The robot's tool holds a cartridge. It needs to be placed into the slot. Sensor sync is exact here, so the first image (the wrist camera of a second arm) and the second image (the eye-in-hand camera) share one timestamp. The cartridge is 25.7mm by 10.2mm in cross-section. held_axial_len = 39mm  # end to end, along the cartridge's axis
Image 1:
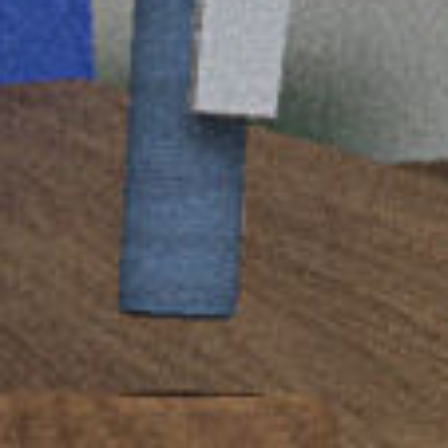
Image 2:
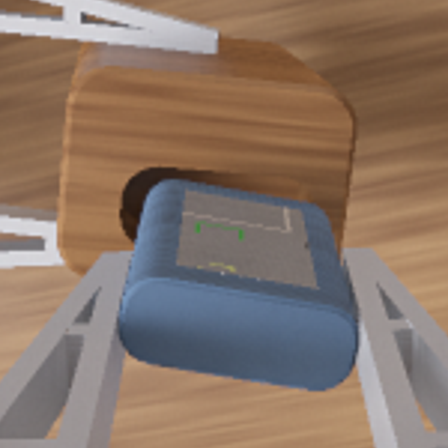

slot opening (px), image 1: (187, 393)
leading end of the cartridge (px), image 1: (181, 311)
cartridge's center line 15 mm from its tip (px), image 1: (190, 149)
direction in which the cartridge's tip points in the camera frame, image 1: [-0.05, 0.98, 0.21]
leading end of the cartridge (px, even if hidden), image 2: (236, 225)
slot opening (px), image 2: (217, 214)
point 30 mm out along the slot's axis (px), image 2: (240, 277)
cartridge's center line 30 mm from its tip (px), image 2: (238, 305)
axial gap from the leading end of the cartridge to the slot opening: 7.5 mm
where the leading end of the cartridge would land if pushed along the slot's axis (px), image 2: (231, 211)
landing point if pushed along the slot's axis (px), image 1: (181, 393)

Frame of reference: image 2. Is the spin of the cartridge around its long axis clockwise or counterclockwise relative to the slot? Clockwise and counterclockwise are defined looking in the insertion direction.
clockwise

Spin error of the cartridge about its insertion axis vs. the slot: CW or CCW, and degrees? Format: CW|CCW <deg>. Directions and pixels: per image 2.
CW 4

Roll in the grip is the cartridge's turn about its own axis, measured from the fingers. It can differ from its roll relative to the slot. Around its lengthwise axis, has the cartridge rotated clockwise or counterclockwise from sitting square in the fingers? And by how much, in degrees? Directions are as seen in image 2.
clockwise, 11 deg
